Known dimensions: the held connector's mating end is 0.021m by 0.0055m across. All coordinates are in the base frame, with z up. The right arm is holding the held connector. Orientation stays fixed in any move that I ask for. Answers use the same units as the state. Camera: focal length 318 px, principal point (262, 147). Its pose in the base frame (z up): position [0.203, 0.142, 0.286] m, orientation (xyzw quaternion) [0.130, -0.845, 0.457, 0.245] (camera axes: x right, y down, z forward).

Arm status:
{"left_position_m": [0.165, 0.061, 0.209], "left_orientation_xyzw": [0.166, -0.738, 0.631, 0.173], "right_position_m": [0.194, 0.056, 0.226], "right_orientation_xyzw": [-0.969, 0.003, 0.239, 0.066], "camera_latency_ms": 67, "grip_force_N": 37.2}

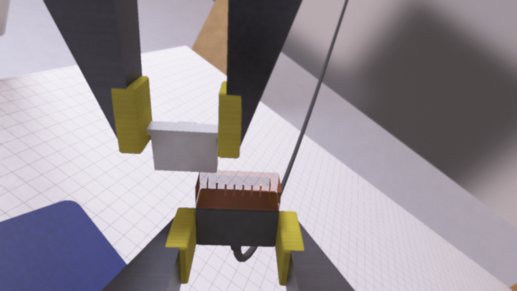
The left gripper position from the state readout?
[0.165, 0.061, 0.209]
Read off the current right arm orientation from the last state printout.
[-0.969, 0.003, 0.239, 0.066]
